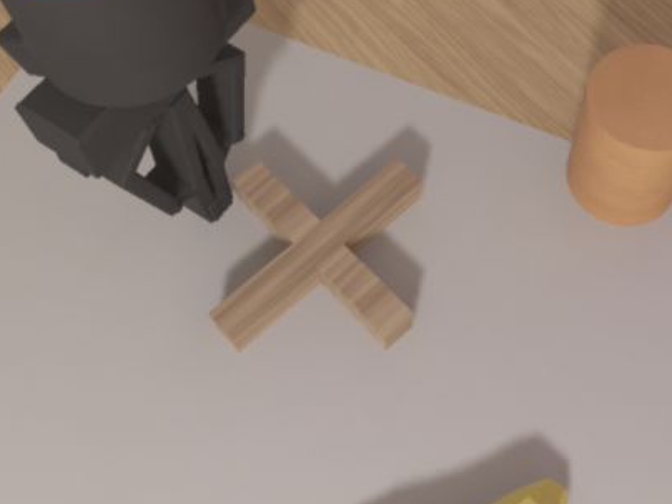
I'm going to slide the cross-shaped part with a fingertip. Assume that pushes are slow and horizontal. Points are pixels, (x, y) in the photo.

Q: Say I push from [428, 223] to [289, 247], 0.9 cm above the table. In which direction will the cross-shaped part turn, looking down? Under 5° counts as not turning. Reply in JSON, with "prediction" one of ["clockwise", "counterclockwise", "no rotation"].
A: {"prediction": "counterclockwise"}
